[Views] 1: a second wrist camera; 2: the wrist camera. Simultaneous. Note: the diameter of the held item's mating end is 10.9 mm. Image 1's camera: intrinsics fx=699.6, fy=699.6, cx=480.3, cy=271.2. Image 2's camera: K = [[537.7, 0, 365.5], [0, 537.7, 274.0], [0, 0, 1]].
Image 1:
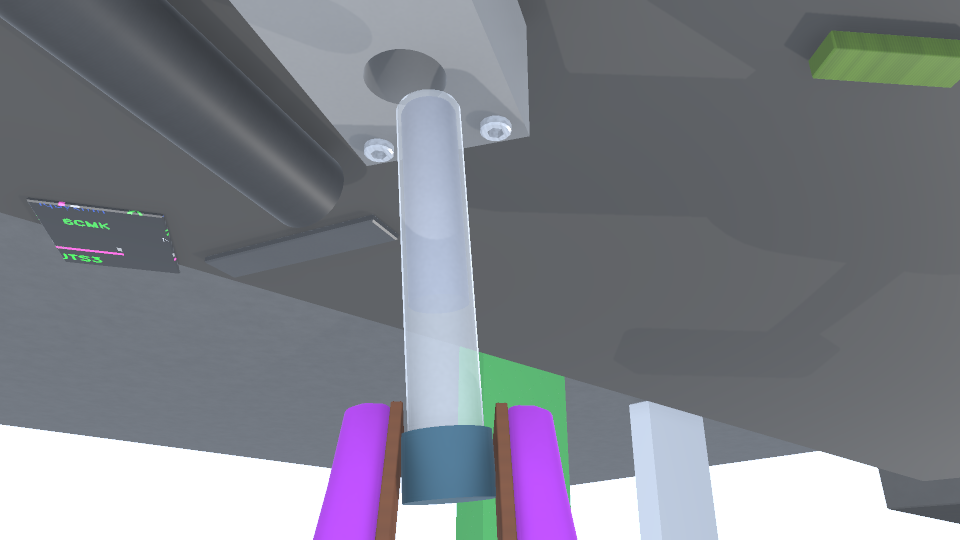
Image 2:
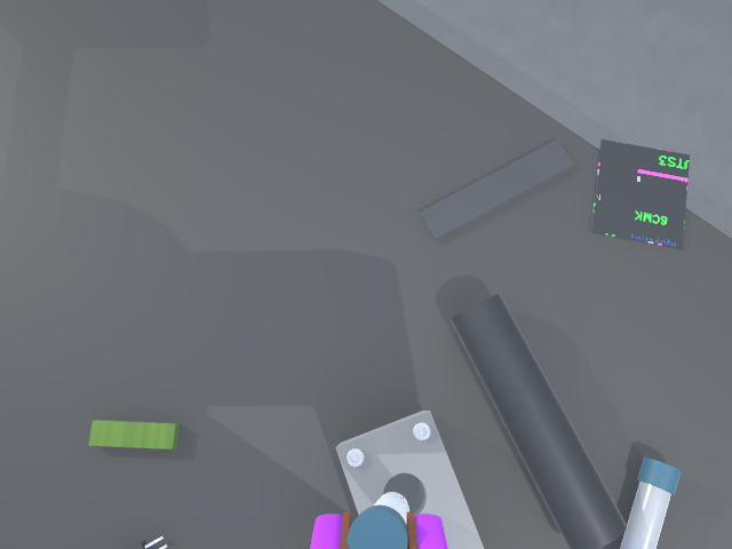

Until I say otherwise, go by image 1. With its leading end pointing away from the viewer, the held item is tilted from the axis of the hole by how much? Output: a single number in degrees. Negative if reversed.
-3.5
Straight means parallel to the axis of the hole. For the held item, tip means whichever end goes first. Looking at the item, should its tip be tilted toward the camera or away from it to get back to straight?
away
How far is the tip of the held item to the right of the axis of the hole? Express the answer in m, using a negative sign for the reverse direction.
0.0042
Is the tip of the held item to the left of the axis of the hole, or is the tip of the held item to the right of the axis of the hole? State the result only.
right
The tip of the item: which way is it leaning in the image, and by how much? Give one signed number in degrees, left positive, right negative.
4.9°
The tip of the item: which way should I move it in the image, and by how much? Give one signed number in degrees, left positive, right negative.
-4.9°
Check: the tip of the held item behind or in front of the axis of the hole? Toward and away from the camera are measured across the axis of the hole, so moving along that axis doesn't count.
in front
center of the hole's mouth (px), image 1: (405, 78)
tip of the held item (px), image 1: (428, 106)
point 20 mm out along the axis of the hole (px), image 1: (399, 173)
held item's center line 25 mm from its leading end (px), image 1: (435, 241)
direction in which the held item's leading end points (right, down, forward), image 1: [-0.07, -0.93, 0.36]
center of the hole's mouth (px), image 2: (404, 495)
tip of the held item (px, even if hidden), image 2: (392, 509)
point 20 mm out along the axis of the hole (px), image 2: (408, 506)
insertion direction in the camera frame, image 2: [0.02, 0.24, 0.97]
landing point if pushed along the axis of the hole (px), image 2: (392, 504)
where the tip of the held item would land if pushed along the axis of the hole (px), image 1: (429, 68)
